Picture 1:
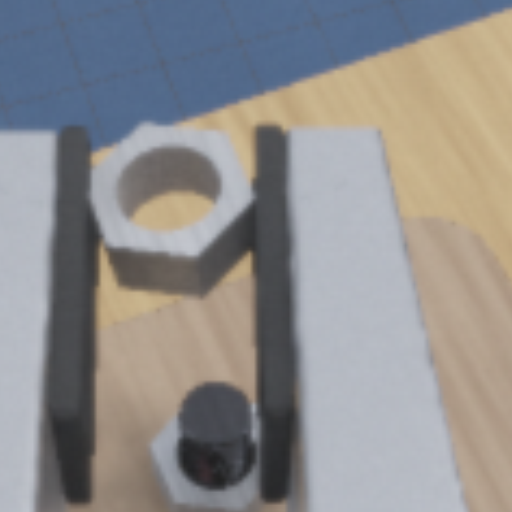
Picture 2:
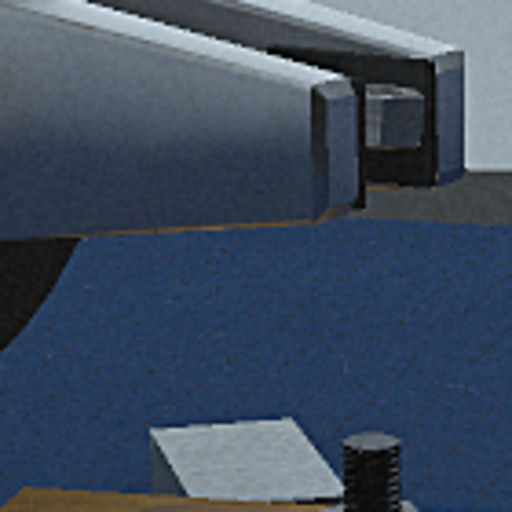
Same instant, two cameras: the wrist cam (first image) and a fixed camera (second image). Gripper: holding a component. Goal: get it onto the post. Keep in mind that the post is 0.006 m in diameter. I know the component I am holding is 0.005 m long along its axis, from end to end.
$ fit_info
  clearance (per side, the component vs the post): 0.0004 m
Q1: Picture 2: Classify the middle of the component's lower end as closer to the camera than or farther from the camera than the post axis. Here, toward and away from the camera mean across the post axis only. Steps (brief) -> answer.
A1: Picture 2: lower end at [365, 141], post at [370, 441]
Picture 1: lower end at [177, 234], post at [215, 412]
Let g be the gap along the axis, d the offset away from picture 2's camera, and s the offset to the right in picture 2
s ≈ 0.1 mm
In picture 2 it looks 29.4 mm out along the axis: 0.96 g + 0.29 d = 29.4
In picture 1 it looks -2.4 mm across the axis (right is positive): -0.81 d - 0.58 s = -2.4
Solving: g = 29.8 mm, d = 2.9 mm
Final answer: Farther
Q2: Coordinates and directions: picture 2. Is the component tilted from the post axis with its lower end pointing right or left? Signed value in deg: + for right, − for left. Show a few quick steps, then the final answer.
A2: Lower end at [365, 141]
10 mm back along its center line: [374, 40]
If it were straight, that would be at [364, 40]
The difference has a component of 10.6 px right
At about 10.25 px/mm, that's 10.6 / 10.25 = 1.0 mm
Its upper end leans asin(1.0 / 10) = 6° that way, so its lower end points left
Final answer: -6
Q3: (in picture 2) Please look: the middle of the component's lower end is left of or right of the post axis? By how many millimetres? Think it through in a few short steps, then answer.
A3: Lower end at [365, 141], post at [370, 441]
Gap along the axis ≈ 29.8 mm
Pushed straight on, it lands at [371, 432]
Its miss has a component of 0.7 px right
Scale that way ≈ 10.02 px/mm
Offset = 0.7 / 10.02 = 0.1 mm
Final answer: Right, 0.1 mm
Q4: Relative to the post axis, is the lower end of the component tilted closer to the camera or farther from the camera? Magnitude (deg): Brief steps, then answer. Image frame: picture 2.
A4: If it were straight, the component would be seen about 79° from end-on
It's seen about 82° from end-on
Its upper end leans 82 - 79 = 3° farther from the camera, so its lower end points closer to the camera
Final answer: Closer, 3 degrees
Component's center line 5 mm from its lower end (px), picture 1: [168, 188]
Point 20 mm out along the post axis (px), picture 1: [215, 287]
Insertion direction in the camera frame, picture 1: [0.01, 0.55, 0.84]
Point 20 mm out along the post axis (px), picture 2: [367, 245]
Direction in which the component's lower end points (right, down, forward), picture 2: [-0.08, 0.98, 0.16]
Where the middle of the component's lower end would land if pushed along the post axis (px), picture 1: [185, 431]
